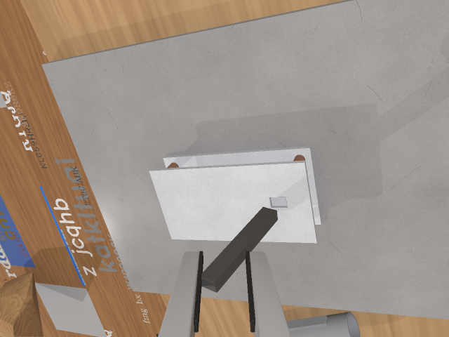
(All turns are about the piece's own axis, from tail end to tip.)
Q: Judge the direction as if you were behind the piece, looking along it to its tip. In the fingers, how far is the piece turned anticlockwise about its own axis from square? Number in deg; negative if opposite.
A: 10
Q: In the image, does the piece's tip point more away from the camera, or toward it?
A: away
